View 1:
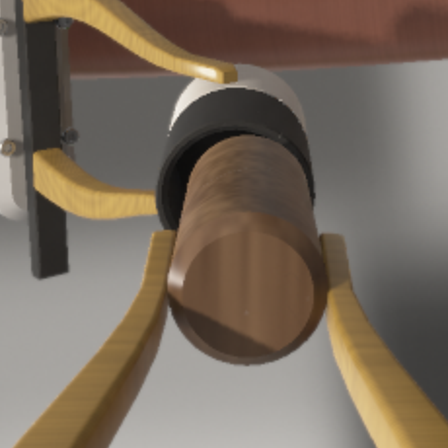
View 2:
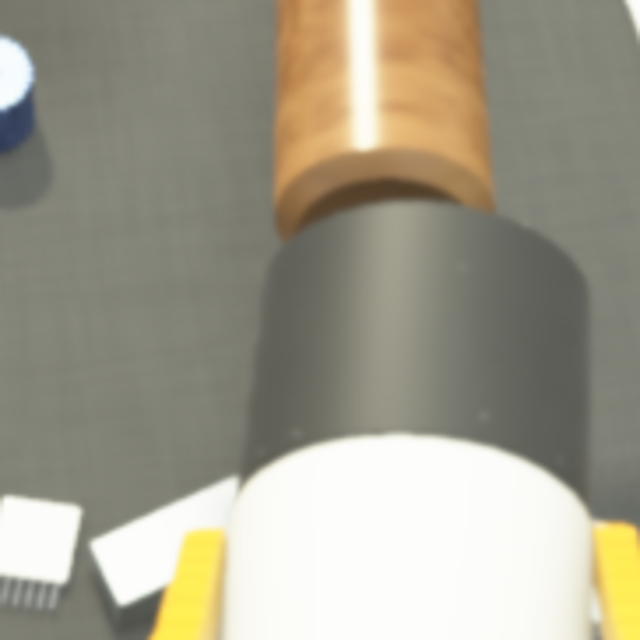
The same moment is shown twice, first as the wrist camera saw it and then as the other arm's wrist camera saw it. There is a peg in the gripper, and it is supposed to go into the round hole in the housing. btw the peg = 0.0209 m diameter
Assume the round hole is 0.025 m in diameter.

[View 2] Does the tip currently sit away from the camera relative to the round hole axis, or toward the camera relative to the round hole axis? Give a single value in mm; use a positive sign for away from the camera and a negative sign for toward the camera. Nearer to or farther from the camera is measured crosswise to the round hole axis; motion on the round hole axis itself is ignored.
+2.8
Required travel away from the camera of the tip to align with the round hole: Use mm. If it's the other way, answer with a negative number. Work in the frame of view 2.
-2.8
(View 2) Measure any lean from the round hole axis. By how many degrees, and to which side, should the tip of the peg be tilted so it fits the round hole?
5.2° to the left
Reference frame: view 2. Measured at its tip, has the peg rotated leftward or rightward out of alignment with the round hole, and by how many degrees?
Rightward, 5.2°
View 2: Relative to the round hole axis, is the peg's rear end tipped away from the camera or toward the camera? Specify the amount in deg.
away, 0.8°
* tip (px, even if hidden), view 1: (247, 191)
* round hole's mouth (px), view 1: (234, 196)
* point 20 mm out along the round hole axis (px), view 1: (232, 239)
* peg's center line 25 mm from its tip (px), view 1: (247, 234)
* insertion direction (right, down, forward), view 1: [-0.01, -0.25, 0.97]
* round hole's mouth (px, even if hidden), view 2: (426, 301)
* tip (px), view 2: (385, 234)
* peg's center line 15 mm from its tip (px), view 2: (381, 114)
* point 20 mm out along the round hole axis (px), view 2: (437, 130)
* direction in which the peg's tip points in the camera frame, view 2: [0.05, 0.79, -0.61]
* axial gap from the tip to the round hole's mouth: 9.2 mm
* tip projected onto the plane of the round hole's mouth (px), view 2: (379, 315)
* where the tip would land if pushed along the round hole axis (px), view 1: (248, 173)
